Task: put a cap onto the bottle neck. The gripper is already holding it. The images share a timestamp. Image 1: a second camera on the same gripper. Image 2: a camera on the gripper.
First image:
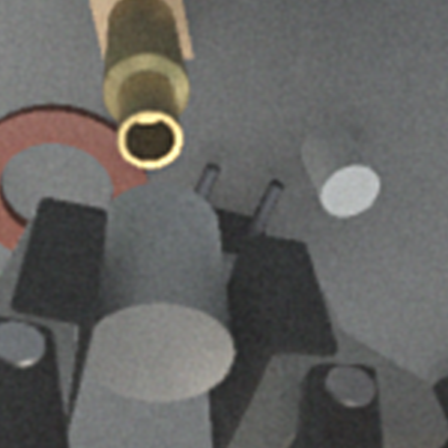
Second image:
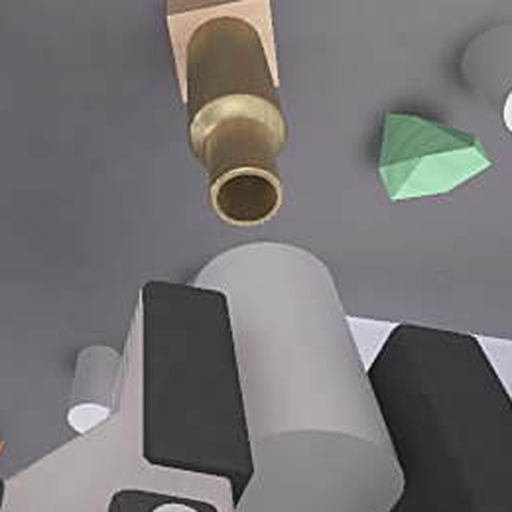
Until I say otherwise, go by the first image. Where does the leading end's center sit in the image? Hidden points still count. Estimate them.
(159, 230)
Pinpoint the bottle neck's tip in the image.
(149, 140)
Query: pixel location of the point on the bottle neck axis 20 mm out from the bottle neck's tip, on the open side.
(155, 211)
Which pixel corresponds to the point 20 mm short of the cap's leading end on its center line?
(159, 333)
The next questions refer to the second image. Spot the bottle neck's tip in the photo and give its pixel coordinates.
(246, 198)
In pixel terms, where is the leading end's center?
(261, 293)
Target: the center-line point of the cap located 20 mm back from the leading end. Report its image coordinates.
(296, 449)
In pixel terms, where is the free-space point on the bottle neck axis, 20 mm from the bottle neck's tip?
(261, 293)
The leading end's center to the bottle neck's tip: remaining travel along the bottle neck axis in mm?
22.0 mm
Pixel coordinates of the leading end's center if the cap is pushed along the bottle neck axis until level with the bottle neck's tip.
(244, 188)
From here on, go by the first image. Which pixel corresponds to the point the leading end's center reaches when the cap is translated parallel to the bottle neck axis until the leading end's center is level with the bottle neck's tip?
(152, 150)
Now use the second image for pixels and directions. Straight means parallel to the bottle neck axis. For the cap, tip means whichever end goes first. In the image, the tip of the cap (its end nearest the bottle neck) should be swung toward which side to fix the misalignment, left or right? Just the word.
right
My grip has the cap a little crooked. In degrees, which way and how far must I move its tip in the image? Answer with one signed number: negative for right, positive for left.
-3°
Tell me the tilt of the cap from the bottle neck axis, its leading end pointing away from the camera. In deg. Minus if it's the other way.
-1
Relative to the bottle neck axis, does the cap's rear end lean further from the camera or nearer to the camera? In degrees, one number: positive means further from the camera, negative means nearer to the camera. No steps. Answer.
1
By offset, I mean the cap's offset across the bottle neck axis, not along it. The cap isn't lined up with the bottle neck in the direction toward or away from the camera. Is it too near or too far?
Too near
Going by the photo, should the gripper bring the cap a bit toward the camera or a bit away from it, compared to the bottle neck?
A bit away from the camera, 1.9 mm.
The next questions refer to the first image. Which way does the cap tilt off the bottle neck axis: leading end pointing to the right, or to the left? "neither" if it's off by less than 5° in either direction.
neither
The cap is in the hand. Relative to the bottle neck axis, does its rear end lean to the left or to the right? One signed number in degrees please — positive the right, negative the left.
-3
